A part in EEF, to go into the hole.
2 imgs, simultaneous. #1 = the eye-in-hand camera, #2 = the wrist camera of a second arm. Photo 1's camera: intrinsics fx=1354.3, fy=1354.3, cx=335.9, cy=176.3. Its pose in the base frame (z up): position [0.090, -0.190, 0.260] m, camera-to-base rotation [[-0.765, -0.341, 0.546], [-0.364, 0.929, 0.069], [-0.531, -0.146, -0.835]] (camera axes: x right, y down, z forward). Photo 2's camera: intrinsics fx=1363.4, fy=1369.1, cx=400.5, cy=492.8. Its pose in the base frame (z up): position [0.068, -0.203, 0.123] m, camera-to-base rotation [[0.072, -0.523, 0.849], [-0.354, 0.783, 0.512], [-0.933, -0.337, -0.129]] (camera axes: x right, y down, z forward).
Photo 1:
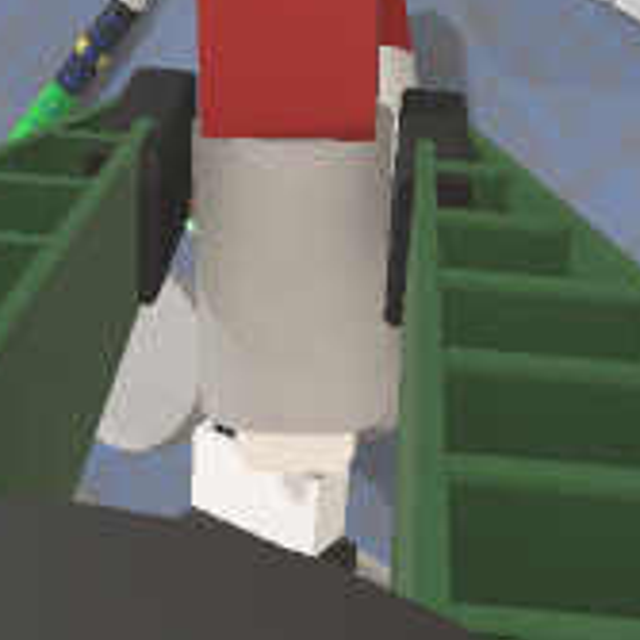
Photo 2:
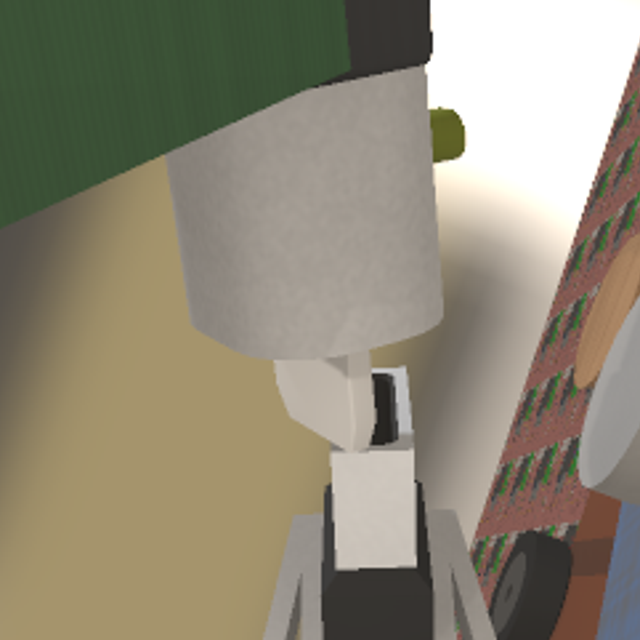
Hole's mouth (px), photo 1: (271,441)
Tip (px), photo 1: (295,468)
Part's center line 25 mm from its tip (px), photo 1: (294,289)
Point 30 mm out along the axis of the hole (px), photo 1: (284,229)
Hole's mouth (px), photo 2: (371,406)
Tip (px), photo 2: (327,431)
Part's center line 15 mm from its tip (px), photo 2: (309,268)
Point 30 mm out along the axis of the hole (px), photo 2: (360,78)
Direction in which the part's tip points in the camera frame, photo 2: [0.08, 0.91, 0.41]
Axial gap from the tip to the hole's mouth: 1 mm
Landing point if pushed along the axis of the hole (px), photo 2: (328,437)
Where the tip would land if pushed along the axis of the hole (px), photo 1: (295,472)
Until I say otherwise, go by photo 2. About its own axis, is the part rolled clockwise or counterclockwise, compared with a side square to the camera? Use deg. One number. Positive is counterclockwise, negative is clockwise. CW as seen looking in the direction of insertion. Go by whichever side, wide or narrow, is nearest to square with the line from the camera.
26
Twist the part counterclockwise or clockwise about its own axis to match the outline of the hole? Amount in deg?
30° clockwise
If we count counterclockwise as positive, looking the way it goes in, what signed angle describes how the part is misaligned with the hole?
30°
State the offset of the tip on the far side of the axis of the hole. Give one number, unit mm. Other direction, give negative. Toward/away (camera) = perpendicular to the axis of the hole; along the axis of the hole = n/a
-7
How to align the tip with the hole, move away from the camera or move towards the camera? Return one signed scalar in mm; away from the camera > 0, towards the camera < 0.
7
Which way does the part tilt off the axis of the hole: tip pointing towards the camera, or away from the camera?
Towards
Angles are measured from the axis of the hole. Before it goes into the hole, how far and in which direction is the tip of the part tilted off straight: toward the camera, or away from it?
2° toward the camera
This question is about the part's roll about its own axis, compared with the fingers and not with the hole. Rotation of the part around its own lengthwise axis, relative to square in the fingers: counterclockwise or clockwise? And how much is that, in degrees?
0°
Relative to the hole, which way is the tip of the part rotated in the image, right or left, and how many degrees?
Right, 3 degrees
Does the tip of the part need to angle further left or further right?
Further left
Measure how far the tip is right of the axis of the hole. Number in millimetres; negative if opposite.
-4
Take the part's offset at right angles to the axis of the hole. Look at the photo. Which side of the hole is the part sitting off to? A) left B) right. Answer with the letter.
A
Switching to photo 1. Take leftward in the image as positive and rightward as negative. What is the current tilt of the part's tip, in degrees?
-4°
